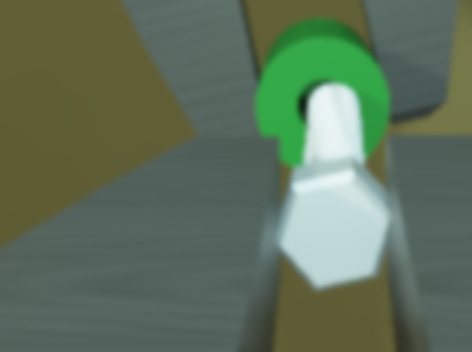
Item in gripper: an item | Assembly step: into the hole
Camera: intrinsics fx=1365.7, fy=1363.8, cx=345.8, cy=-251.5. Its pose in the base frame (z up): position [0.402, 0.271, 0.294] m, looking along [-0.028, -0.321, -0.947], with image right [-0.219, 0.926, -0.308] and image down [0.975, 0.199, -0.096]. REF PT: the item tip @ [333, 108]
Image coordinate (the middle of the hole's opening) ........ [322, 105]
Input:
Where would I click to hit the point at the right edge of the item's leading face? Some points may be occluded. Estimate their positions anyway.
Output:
[357, 108]

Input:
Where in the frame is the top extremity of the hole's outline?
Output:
[322, 79]

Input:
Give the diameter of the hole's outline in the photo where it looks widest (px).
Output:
53 px

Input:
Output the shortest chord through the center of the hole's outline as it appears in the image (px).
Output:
51 px

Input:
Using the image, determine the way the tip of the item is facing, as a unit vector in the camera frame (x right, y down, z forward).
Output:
[-0.01, 0.02, 1.00]

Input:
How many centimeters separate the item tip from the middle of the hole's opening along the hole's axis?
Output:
Can't tell exactly when looking along the axis: about 0.00 to 0.80 cm. A side view would help.

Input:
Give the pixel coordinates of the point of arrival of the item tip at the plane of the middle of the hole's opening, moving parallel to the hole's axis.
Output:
[333, 105]

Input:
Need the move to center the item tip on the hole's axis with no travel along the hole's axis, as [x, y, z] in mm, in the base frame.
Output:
[0.3, -1.1, 0.4]

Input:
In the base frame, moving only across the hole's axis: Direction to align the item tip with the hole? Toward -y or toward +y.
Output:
-y

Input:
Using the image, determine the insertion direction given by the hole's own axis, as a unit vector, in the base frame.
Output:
[0.10, -0.33, -0.94]

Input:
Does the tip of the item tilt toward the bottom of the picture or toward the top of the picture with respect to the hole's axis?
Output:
up

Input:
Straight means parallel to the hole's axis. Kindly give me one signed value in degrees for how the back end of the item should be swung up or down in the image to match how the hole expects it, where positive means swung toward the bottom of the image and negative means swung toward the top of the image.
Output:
-5°
